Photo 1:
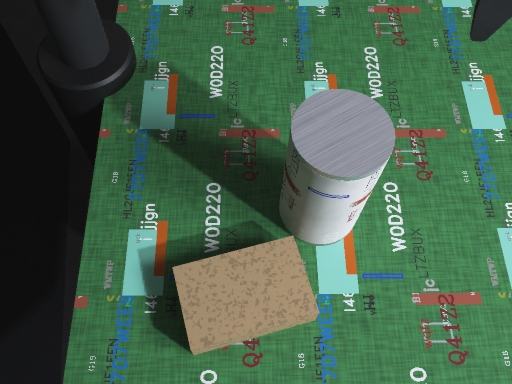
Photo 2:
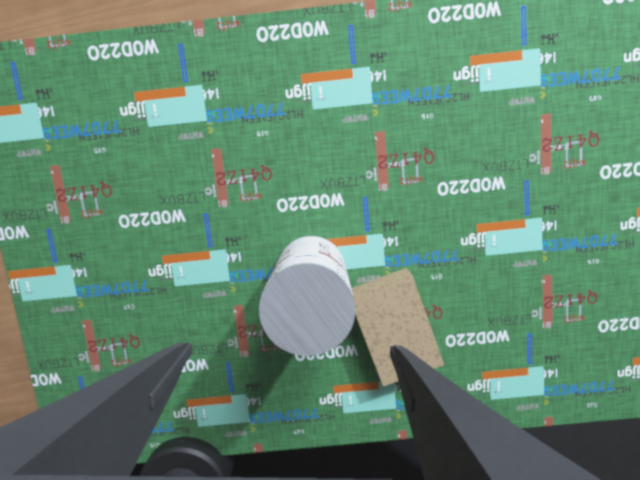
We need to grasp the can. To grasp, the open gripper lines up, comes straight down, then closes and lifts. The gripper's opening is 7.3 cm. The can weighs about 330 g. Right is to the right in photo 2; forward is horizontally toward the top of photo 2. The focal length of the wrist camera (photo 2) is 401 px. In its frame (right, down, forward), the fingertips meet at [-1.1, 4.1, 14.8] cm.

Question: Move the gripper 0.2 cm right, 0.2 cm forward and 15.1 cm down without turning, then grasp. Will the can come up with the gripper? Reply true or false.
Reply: false
